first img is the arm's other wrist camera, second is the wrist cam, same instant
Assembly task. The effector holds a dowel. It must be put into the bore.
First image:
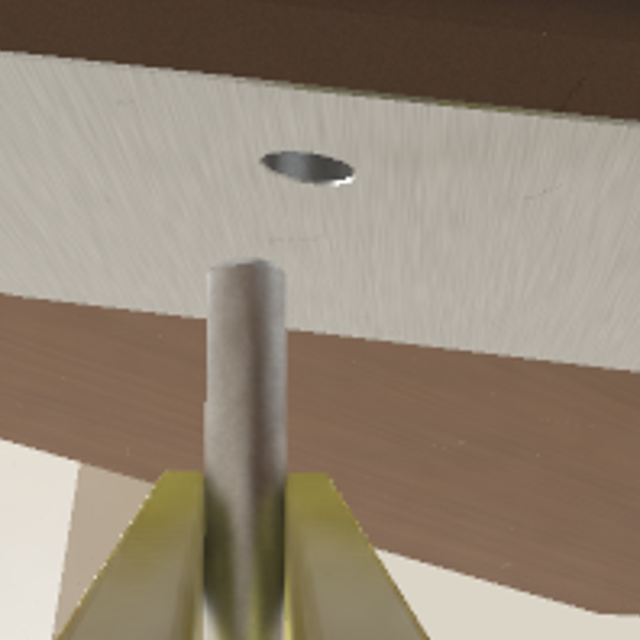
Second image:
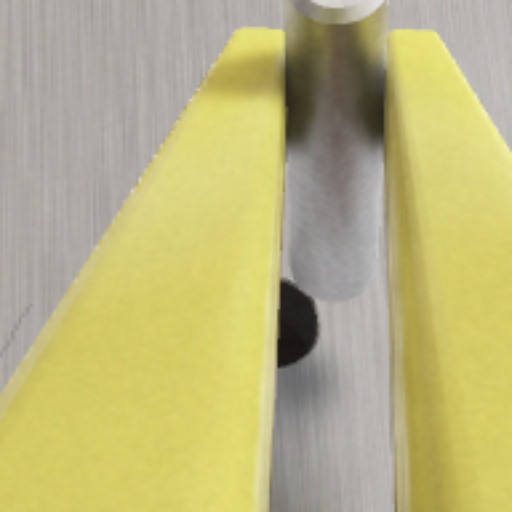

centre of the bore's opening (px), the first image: (308, 168)
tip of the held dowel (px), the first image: (247, 266)
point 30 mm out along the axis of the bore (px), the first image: (265, 464)
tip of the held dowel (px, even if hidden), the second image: (333, 267)
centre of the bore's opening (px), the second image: (268, 321)
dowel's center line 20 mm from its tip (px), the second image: (334, 151)
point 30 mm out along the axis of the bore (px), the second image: (310, 149)
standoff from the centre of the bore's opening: 11 mm
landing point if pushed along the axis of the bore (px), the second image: (317, 324)
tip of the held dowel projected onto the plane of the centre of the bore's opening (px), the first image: (262, 162)
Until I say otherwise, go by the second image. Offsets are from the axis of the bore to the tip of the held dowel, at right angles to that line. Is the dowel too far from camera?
Yes
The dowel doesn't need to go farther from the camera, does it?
No, it doesn't.
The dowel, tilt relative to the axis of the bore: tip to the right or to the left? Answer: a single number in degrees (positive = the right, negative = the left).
7
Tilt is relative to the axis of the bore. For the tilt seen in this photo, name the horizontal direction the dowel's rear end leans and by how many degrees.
Left, 7°
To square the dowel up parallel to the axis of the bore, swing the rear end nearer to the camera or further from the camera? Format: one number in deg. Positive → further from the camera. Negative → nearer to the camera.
3
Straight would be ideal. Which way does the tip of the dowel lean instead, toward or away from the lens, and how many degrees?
Away from the lens, 3°
